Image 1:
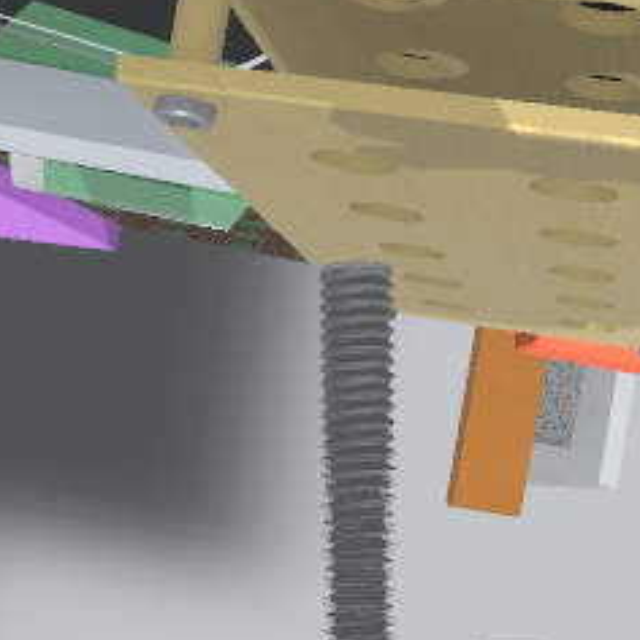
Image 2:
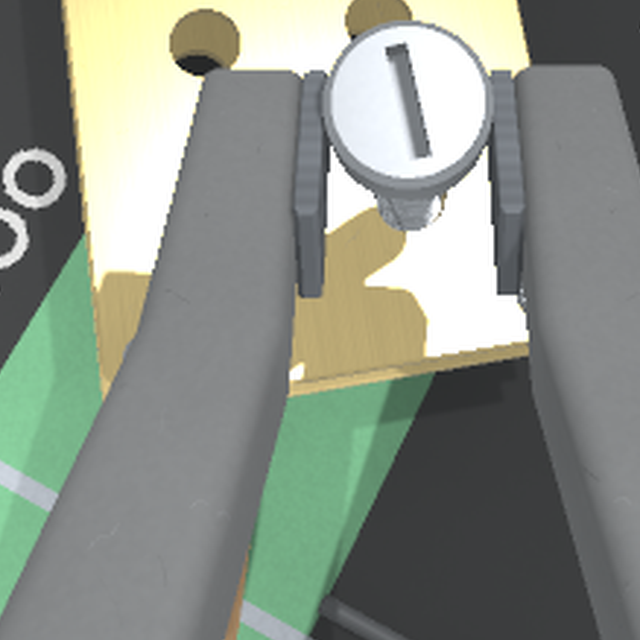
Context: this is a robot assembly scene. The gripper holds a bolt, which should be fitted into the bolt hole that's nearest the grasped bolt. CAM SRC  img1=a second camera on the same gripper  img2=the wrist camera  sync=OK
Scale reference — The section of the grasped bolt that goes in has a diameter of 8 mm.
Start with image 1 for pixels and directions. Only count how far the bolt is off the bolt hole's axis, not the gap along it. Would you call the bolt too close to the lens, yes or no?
Yes
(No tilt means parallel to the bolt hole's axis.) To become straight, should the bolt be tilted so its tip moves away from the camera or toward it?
It should be tilted so its tip moves toward the camera.
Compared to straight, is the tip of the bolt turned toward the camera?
No
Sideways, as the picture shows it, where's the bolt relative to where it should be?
Too far right
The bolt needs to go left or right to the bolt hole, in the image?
Left
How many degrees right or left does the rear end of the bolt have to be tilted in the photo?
10.1° left.
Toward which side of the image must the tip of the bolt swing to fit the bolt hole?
Right
